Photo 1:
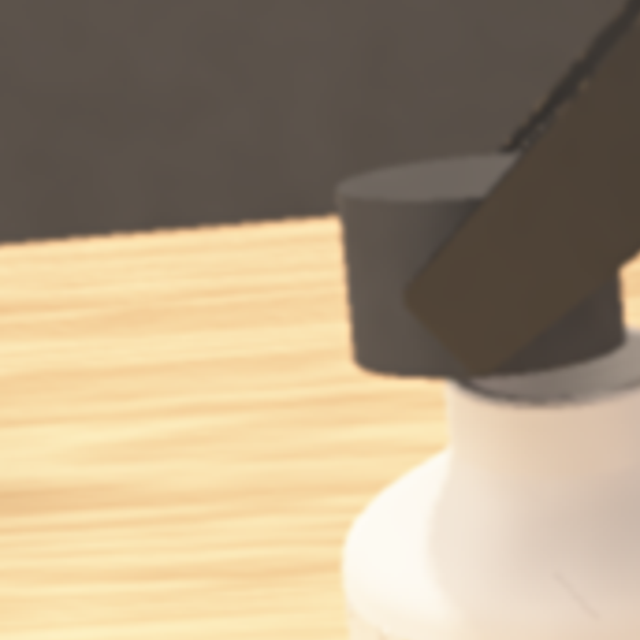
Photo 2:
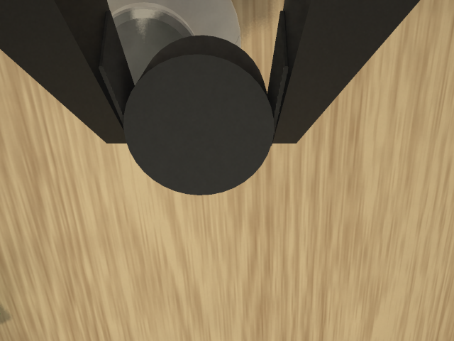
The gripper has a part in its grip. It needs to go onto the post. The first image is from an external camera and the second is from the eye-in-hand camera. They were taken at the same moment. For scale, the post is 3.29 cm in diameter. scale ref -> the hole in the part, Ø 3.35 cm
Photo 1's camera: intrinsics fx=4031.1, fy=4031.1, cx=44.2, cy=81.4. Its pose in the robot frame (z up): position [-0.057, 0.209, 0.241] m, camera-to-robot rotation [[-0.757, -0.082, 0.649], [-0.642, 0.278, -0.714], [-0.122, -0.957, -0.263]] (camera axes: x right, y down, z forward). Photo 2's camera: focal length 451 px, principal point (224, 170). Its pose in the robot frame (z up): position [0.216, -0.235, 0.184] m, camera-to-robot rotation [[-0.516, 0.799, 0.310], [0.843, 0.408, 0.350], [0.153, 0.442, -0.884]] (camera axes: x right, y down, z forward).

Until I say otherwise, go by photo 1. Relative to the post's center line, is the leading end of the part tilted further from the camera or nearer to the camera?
Nearer
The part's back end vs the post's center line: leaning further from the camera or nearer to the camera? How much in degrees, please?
9° further
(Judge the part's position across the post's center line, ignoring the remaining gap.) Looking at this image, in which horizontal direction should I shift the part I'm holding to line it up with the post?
To the right.
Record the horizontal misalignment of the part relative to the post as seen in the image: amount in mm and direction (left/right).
9.6 mm left
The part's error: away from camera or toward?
Toward the camera.
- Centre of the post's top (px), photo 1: (562, 361)
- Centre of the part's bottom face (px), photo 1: (489, 351)
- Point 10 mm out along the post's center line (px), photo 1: (556, 292)
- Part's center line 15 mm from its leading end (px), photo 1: (479, 241)
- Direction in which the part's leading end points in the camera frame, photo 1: [0.10, 0.99, 0.11]
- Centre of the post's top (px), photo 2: (147, 66)
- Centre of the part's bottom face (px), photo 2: (203, 99)
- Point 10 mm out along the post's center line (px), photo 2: (147, 74)
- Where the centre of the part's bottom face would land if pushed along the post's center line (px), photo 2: (200, 92)
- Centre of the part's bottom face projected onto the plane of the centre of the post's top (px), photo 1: (494, 405)
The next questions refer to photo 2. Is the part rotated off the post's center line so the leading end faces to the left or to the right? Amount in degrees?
9° right
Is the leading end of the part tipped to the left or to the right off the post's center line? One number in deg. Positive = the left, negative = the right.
-9
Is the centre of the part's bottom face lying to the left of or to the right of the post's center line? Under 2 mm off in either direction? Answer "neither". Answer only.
Right
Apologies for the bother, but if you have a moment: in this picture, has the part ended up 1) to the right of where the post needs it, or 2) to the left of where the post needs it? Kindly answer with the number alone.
1
